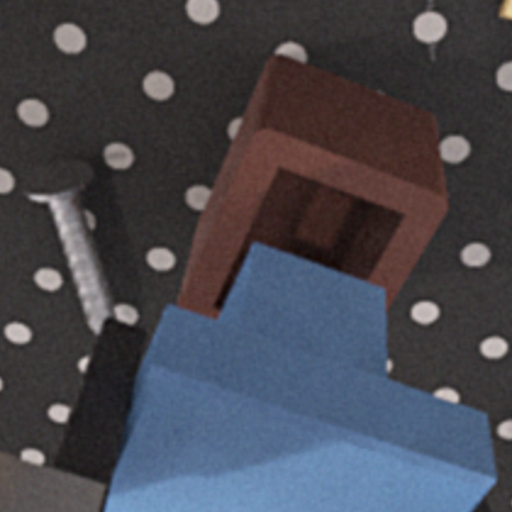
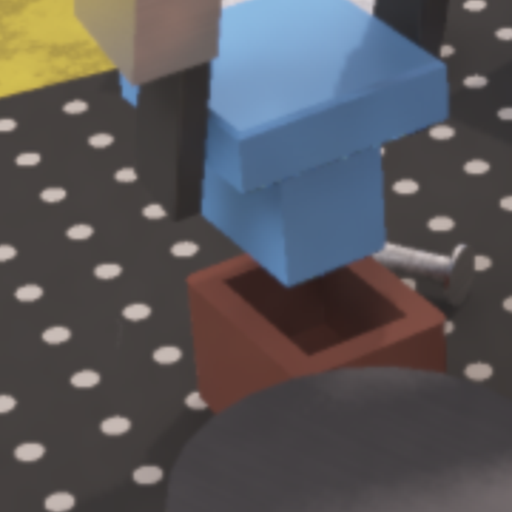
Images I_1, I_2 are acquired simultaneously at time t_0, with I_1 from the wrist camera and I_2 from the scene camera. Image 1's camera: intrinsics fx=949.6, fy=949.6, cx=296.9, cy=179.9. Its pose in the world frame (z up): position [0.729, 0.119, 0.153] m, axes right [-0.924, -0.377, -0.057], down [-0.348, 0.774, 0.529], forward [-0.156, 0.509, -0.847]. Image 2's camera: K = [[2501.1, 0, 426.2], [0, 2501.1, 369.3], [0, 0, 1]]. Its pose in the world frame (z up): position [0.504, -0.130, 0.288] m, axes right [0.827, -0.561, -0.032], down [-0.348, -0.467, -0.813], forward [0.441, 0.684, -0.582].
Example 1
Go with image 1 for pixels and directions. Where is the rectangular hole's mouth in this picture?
(305, 262)
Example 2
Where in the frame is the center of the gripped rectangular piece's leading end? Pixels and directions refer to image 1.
(283, 330)
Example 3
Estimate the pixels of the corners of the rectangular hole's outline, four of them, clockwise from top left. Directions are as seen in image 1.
(278, 166), (405, 214), (328, 348), (212, 307)
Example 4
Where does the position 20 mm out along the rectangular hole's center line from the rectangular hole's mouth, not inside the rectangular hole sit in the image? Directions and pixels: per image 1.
(298, 344)
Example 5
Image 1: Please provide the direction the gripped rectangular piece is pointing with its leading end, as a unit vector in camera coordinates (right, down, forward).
[0.06, -0.53, 0.85]
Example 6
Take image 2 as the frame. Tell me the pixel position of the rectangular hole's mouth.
(314, 298)
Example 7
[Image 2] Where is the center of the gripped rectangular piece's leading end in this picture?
(293, 236)
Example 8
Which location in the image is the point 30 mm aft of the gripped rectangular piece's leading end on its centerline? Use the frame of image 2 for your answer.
(282, 96)
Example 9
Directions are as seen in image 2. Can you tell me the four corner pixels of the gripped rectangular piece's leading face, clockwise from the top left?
(211, 221), (296, 189), (377, 252), (290, 287)
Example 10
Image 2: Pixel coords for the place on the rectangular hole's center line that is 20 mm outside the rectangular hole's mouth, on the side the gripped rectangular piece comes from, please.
(307, 207)
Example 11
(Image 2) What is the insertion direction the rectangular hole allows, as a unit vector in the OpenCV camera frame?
[0.03, 0.81, 0.58]
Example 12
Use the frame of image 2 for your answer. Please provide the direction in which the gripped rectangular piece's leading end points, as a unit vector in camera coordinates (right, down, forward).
[0.03, 0.81, 0.58]
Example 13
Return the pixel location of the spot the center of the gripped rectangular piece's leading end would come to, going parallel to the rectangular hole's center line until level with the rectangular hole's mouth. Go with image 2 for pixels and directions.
(296, 281)
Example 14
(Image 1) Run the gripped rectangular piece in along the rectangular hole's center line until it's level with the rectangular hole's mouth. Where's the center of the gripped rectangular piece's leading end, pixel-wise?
(287, 291)
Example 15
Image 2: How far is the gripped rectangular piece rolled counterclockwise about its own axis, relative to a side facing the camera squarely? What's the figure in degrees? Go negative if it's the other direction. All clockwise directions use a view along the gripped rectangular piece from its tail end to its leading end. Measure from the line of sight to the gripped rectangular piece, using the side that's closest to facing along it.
30
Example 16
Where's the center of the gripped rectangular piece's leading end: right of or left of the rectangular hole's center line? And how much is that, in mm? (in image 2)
Left, 3 mm
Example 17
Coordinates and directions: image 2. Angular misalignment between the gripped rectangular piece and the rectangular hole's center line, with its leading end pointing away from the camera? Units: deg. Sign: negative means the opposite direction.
0
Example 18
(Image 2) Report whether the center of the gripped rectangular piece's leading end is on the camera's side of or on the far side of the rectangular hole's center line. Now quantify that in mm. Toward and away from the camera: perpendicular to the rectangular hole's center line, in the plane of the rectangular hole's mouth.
Far side, 6 mm
